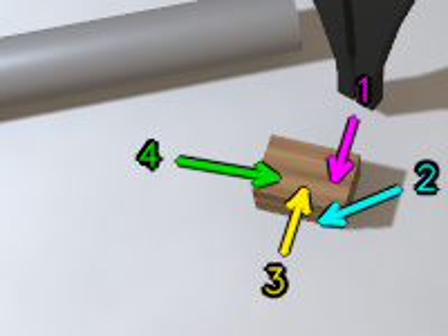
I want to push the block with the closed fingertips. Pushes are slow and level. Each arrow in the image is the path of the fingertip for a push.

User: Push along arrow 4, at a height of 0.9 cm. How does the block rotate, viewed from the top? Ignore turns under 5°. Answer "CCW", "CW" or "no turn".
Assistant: no turn
